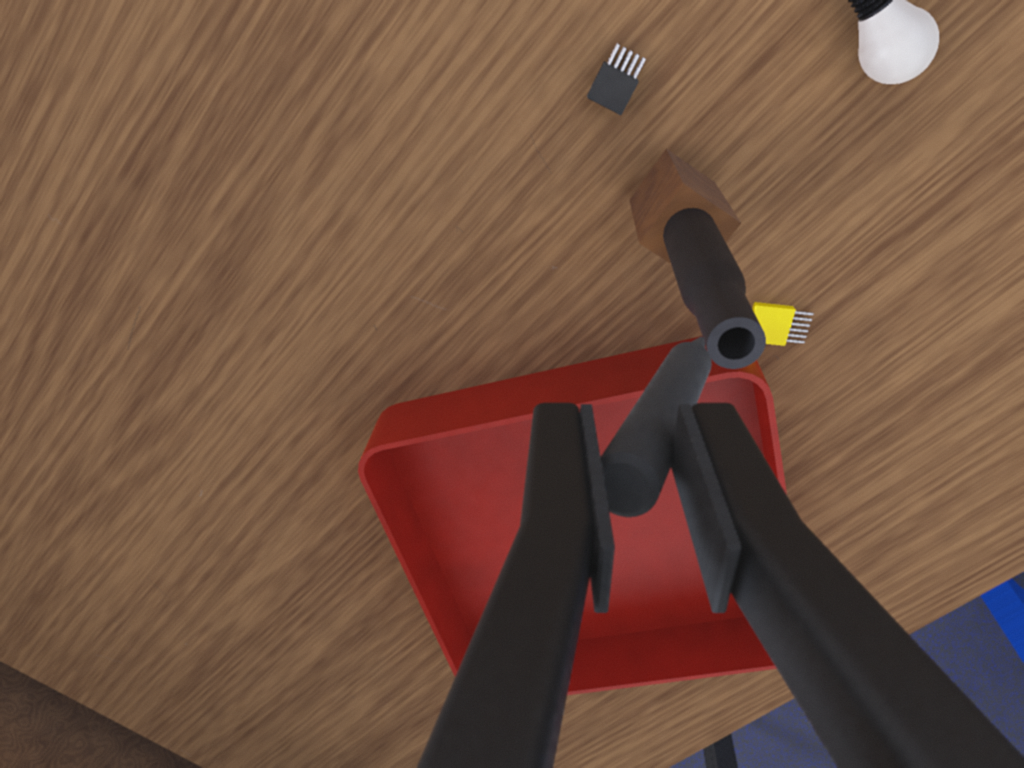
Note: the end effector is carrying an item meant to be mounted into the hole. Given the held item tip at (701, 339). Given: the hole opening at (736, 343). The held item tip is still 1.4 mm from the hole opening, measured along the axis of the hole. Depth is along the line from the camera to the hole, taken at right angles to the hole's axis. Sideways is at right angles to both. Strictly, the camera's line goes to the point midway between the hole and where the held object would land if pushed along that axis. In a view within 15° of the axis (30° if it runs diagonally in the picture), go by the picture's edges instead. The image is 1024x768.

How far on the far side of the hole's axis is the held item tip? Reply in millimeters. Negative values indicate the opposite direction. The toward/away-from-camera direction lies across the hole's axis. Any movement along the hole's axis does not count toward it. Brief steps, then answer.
Tip at (701, 339), hole at (736, 343)
Gap along the axis ≈ 1.4 mm
Pushed straight in, it lands at (700, 336)
Its miss has a component of 18.6 px towards the camera
Scale that way ≈ 3.91 px/mm
Offset = 18.6 / 3.91 = 4.8 mm
Final answer: -4.8
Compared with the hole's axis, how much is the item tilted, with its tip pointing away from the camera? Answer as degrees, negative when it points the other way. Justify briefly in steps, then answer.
Tip at (701, 339)
50 mm back along its center line: (665, 406)
If it were straight, that would be at (745, 473)
The difference has a component of 77.5 px towards the camera
At about 5.08 px/mm, that's 77.5 / 5.08 = 15.3 mm
Its back end leans asin(15.3 / 50) = 18° that way, so its tip points away from the camera
Final answer: 18
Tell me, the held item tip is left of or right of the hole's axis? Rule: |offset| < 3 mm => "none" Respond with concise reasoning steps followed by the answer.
Tip at (701, 339), hole at (736, 343)
Gap along the axis ≈ 1.4 mm
Pushed straight in, it lands at (700, 336)
Its miss has a component of 31.2 px left
Scale that way ≈ 4.61 px/mm
Offset = 31.2 / 4.61 = 6.8 mm
Final answer: Left
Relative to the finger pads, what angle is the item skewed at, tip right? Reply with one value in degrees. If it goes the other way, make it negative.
20
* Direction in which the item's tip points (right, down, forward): [0.35, -0.27, 0.90]
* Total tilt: 20 degrees
